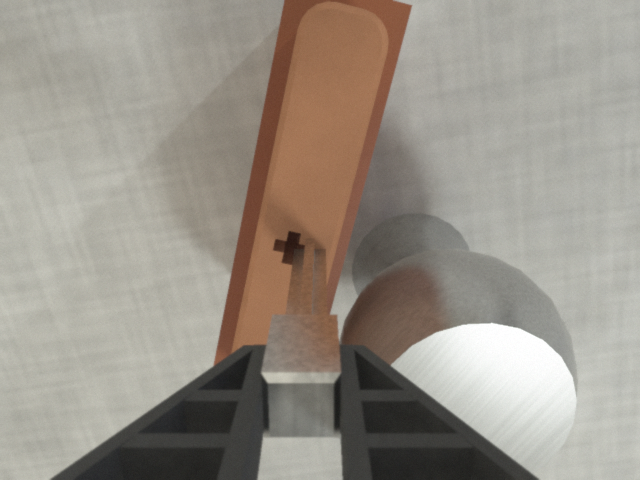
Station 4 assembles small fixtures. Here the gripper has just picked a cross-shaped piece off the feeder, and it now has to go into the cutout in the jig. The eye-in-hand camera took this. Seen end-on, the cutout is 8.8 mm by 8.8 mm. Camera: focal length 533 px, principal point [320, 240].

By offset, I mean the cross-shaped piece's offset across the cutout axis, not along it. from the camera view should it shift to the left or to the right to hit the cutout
to the left
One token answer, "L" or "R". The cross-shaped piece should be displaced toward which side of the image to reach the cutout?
L
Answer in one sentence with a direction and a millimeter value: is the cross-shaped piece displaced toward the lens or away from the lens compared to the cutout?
It is displaced 0.8 mm away from the lens.
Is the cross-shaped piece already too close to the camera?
No
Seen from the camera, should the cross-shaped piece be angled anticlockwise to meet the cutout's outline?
No
